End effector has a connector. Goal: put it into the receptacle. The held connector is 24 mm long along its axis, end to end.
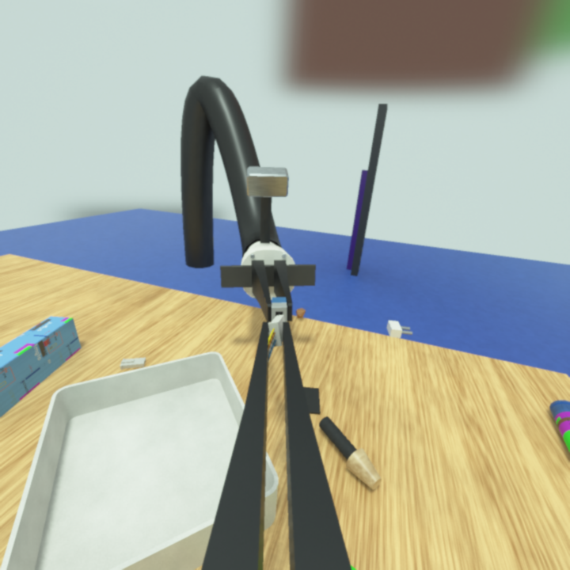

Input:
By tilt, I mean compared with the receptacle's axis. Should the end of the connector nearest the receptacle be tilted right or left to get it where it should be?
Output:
left

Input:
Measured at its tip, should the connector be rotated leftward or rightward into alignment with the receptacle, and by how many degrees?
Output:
Leftward, 9.4°

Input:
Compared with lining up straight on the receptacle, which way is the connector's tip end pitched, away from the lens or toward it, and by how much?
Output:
Away from the lens, 8.5°

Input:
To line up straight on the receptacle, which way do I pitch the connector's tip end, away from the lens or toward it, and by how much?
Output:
Toward the lens, 8.5°

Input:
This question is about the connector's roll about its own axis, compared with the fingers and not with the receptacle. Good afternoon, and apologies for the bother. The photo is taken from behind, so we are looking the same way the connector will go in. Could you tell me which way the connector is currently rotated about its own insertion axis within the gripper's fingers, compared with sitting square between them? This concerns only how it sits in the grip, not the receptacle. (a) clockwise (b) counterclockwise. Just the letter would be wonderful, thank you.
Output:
b

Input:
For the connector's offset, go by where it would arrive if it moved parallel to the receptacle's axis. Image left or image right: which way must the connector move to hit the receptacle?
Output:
Image left

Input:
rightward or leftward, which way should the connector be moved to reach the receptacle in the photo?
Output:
leftward

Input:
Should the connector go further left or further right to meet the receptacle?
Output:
left

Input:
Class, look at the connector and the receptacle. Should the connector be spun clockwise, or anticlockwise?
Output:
clockwise

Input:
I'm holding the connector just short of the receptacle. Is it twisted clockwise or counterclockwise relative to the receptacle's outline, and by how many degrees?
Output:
Counterclockwise, 10.4 degrees.

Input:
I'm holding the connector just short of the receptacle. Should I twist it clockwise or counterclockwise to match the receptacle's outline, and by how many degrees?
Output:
Clockwise, 10.4 degrees.
